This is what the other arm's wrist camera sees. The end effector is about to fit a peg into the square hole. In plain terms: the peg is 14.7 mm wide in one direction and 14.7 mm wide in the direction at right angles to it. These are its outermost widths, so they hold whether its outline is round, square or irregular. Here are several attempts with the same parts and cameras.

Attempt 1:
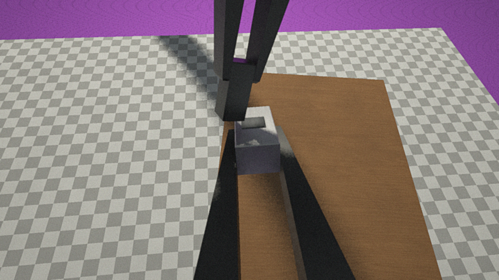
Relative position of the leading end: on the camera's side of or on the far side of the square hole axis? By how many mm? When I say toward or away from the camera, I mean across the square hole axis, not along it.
Camera's side, 1.0 mm
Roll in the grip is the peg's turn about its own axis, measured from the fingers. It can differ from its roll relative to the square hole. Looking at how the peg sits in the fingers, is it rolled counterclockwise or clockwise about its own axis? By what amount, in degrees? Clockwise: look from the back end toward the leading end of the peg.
0 deg
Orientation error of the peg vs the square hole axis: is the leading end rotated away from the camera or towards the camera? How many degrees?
Towards, 6 deg

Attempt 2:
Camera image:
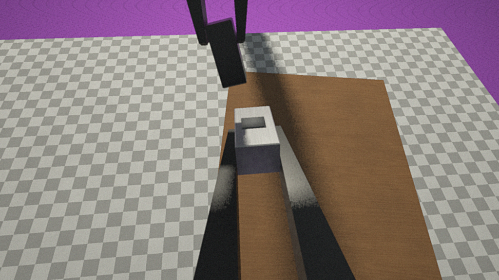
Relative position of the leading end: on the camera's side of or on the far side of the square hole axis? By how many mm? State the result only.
Far side, 6.7 mm
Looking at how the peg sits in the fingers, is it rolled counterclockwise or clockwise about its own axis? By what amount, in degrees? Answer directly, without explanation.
0 deg
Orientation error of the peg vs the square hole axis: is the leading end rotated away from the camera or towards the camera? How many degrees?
Towards, 3 deg

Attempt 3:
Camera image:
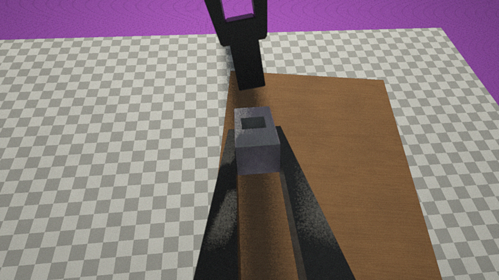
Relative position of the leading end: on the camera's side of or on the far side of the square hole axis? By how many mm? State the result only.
Camera's side, 6.5 mm
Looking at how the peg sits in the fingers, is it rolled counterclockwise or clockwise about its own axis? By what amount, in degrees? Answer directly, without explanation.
0 deg
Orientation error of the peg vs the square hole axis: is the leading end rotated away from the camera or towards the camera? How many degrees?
Away, 1 deg

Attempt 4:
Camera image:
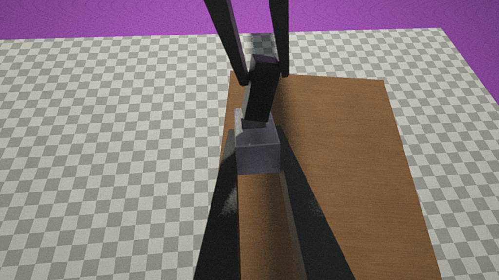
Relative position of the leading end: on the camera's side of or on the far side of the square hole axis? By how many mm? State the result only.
Camera's side, 4.7 mm
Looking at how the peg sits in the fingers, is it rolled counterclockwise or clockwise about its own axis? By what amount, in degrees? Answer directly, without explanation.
Counterclockwise, 10 deg
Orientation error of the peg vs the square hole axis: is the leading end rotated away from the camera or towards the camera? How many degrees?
Towards, 1 deg

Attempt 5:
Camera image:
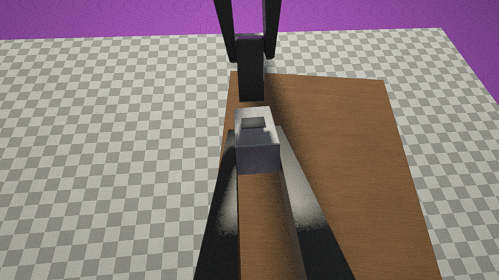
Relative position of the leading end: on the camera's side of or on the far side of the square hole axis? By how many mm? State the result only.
Far side, 0.3 mm
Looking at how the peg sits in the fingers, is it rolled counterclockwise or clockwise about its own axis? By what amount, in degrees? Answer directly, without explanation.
Clockwise, 6 deg
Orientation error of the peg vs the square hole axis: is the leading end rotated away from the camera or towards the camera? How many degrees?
Towards, 4 deg
